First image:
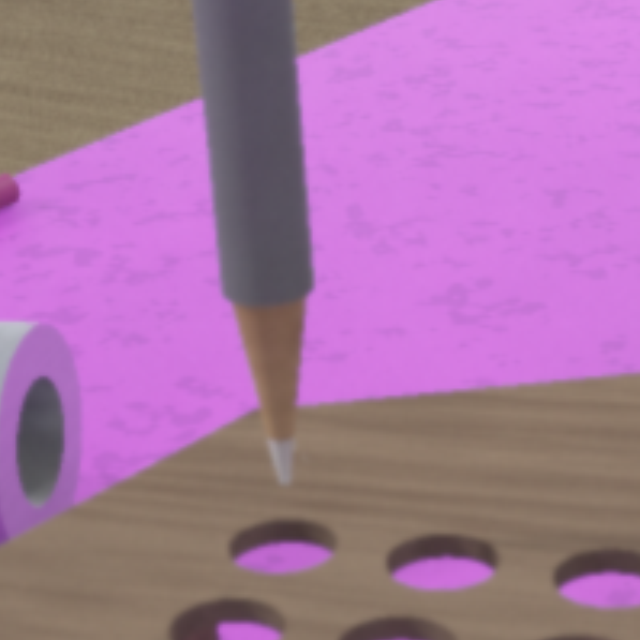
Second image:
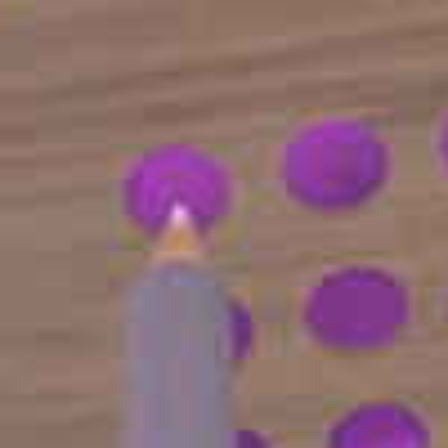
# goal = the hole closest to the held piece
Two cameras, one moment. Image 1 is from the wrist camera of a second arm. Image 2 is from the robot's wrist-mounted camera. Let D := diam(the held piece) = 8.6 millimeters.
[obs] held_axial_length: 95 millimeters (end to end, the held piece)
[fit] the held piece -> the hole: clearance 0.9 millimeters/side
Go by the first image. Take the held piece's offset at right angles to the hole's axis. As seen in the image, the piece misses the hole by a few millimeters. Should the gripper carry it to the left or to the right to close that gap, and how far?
To the left, 0.8 mm

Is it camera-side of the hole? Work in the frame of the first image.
No.

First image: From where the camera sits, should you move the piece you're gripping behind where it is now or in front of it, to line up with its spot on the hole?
In front

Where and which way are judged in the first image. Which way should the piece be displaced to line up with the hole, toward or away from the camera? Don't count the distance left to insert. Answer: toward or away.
toward
